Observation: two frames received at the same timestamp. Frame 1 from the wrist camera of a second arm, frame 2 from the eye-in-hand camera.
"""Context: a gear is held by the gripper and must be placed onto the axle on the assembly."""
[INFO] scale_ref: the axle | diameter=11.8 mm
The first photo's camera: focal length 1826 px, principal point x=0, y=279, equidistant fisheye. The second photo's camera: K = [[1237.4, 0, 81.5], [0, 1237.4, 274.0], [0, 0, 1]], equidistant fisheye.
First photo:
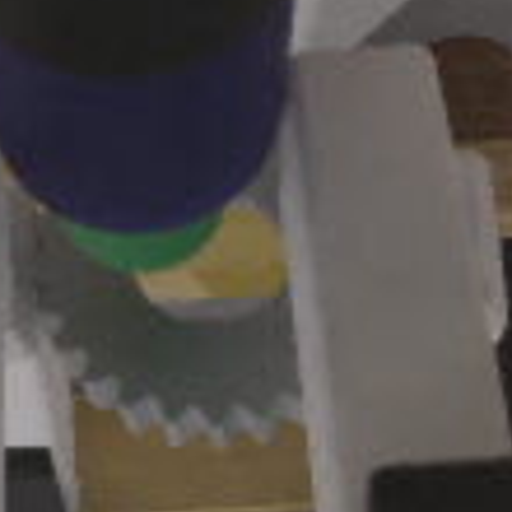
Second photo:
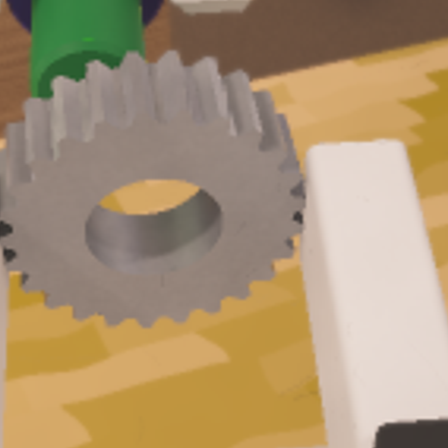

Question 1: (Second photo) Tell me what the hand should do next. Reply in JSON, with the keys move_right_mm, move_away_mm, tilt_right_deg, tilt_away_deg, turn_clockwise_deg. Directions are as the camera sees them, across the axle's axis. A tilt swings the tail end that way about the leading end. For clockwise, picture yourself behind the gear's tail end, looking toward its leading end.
{"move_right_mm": -4.9, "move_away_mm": 0.1, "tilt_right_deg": -3, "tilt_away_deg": 1, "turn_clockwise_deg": 0}
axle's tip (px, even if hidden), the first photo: x=141, y=194
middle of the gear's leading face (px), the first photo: x=210, y=244
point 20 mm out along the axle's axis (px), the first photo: x=146, y=282
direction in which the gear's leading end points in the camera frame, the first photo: [-0.15, -0.31, -0.94]
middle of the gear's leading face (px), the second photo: x=144, y=168
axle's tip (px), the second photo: x=89, y=90
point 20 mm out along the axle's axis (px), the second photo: x=94, y=239
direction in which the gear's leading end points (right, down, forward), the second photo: [-0.07, -0.75, 0.66]
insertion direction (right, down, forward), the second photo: [-0.02, -0.76, 0.65]
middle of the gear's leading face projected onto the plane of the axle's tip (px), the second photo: x=138, y=86
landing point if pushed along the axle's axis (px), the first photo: x=212, y=190
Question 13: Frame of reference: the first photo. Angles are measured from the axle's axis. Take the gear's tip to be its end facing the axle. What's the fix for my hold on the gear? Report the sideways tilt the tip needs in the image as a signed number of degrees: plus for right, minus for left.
3°
